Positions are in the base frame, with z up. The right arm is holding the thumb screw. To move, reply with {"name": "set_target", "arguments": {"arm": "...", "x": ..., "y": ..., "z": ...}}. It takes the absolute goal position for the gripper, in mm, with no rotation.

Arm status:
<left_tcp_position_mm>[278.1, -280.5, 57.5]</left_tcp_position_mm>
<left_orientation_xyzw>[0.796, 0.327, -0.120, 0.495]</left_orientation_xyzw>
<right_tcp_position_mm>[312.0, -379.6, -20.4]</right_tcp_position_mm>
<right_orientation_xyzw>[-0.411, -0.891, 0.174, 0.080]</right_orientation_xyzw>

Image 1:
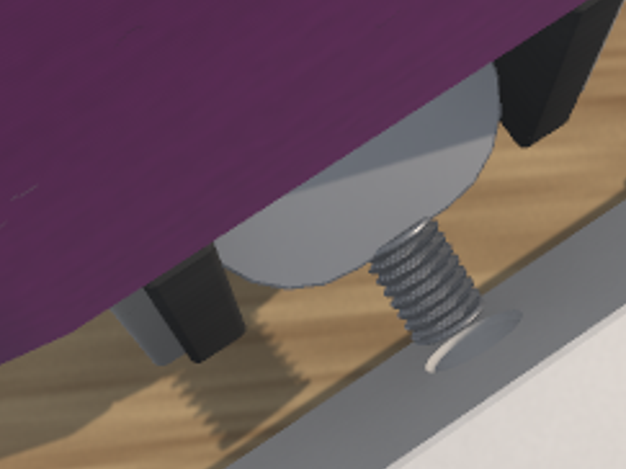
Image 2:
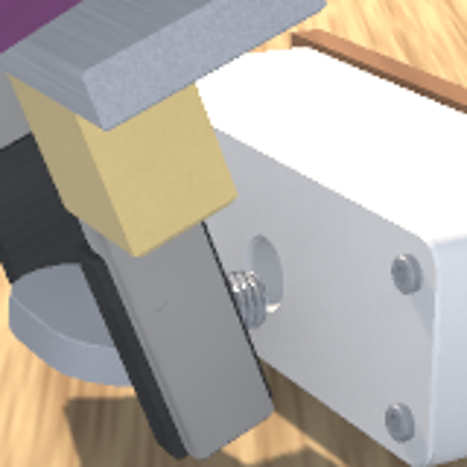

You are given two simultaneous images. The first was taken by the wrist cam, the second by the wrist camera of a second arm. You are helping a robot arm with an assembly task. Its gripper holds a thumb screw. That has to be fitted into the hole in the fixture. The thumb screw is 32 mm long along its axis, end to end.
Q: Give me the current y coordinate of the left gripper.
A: -280.5 mm
